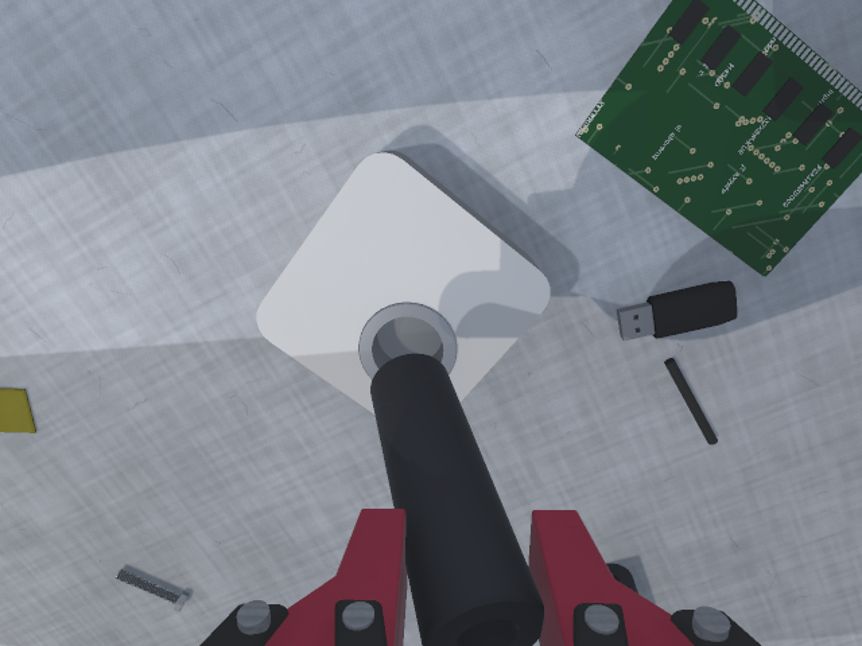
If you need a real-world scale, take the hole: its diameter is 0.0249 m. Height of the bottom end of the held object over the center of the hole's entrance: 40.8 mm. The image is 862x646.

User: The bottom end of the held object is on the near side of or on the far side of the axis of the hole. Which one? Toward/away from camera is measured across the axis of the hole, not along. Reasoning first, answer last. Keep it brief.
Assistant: Tip at [410, 386], hole at [407, 350]
Gap along the axis ≈ 40.8 mm
Pushed straight in, it lands at [415, 335]
Its miss has a component of 16.5 px to the near side
Scale that way ≈ 2.7 px/mm
Offset = 16.5 / 2.7 = 6.1 mm
So: Near side
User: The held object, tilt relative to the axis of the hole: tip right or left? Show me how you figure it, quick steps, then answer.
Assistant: Tip at [410, 386]
50 mm back along its center line: [457, 540]
If it were straight, that would be at [397, 502]
The difference has a component of 66.6 px right
At about 5.21 px/mm, that's 66.6 / 5.21 = 12.8 mm
Its back end leans asin(12.8 / 50) = 15° that way, so its tip points left
So: Left
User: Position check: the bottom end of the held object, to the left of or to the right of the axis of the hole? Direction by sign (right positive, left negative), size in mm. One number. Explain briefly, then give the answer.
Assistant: Tip at [410, 386], hole at [407, 350]
Gap along the axis ≈ 40.8 mm
Pushed straight in, it lands at [415, 335]
Its miss has a component of 6.2 px right
Scale that way ≈ 2.9 px/mm
Offset = 6.2 / 2.9 = 2.1 mm
So: 2.1
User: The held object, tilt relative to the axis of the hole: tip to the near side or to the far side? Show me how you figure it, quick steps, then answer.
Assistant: Tip at [410, 386]
50 mm back along its center line: [457, 540]
If it were straight, that would be at [397, 502]
The difference has a component of 39.3 px to the far side
At about 4.29 px/mm, that's 39.3 / 4.29 = 9.2 mm
Its back end leans asin(9.2 / 50) = 11° that way, so its tip points to the near side
So: Near side
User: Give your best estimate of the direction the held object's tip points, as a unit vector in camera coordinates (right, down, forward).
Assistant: [-0.20, -0.52, 0.83]
